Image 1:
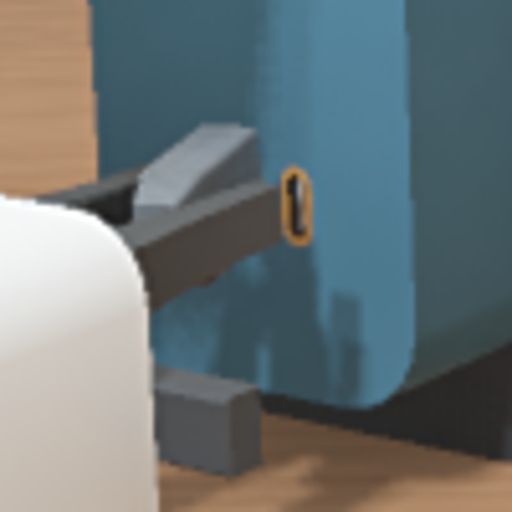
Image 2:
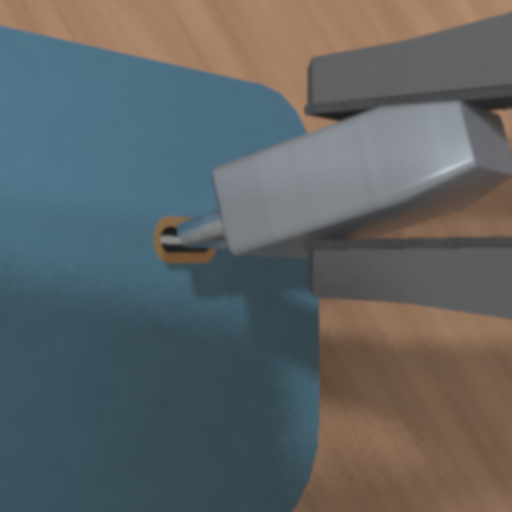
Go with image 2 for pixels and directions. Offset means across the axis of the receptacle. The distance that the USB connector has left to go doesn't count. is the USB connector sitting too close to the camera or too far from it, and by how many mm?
too close to the camera, 7.9 mm
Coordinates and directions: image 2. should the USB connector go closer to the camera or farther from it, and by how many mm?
farther from the camera, 7.9 mm
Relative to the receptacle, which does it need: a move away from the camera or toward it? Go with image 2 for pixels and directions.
away
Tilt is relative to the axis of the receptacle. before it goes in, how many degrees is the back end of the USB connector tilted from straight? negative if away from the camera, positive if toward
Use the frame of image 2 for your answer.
-5°
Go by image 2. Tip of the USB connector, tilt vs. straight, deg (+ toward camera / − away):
5°
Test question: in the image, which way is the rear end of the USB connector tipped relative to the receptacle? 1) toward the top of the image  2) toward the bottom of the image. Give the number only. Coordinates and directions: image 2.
1
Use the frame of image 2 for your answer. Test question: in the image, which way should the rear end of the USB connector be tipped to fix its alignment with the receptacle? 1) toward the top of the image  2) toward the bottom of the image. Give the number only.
2
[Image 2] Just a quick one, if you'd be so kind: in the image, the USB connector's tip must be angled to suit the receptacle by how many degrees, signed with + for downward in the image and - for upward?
-15°
